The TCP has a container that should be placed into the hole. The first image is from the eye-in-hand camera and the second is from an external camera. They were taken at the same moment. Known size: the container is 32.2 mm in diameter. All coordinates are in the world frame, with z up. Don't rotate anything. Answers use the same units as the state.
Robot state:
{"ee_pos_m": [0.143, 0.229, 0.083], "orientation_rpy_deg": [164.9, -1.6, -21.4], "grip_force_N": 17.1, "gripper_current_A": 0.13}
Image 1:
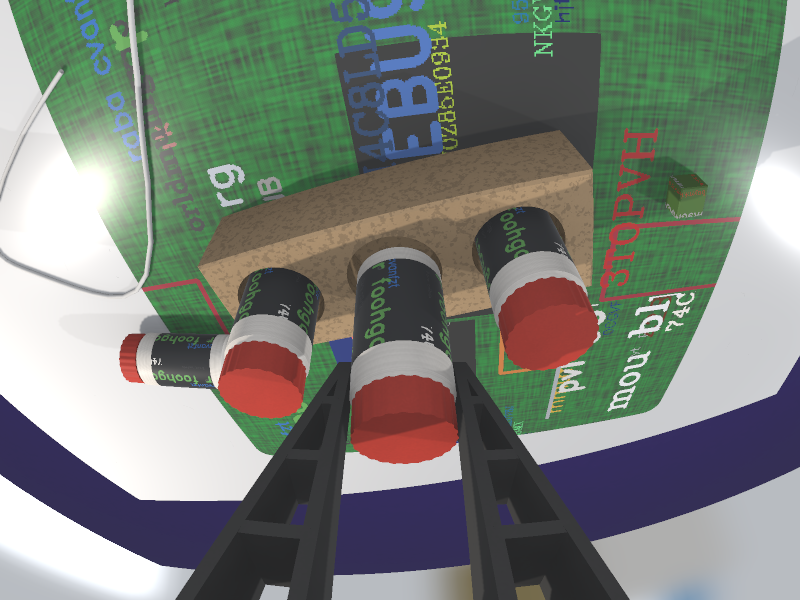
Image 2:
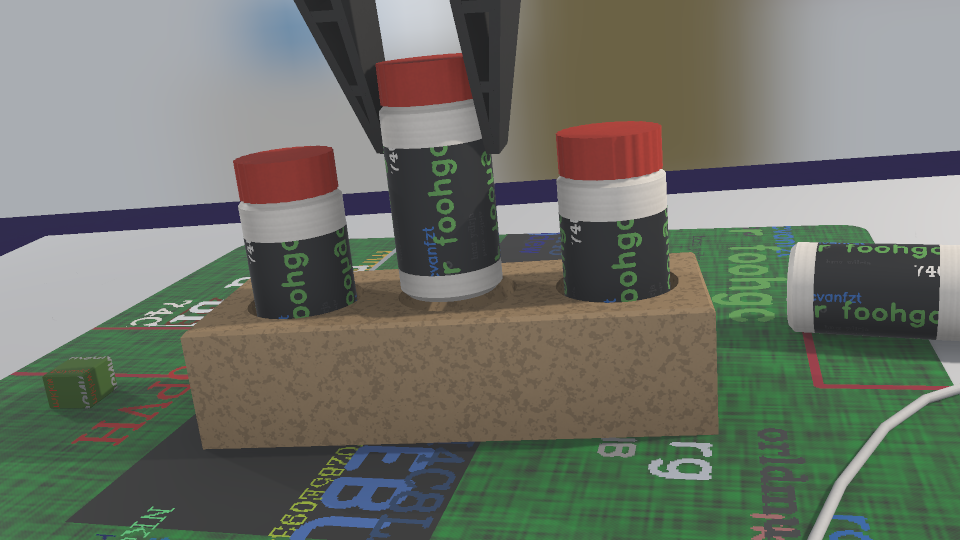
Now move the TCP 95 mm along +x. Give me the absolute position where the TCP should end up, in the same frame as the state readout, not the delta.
[0.238, 0.229, 0.083]
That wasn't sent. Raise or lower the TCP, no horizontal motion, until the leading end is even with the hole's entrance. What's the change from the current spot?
[0.000, 0.000, -0.001]
